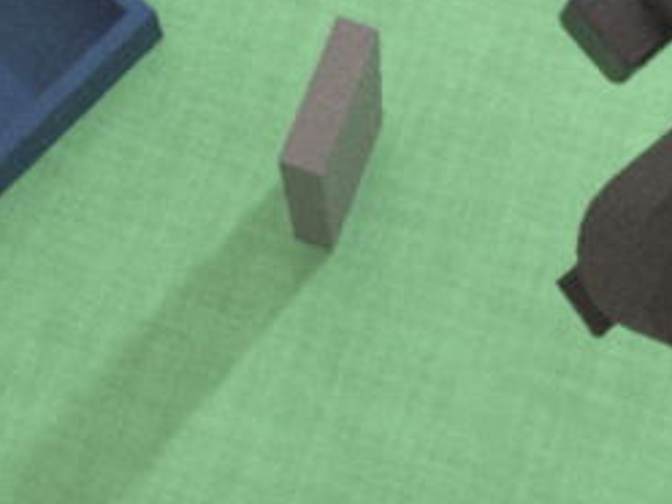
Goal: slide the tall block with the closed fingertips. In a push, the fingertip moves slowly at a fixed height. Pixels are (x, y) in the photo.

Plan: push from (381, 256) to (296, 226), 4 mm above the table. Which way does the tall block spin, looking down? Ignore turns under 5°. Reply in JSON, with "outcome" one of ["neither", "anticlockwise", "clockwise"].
{"outcome": "clockwise"}

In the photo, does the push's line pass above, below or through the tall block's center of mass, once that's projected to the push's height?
Below it

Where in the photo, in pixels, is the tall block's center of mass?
(334, 139)
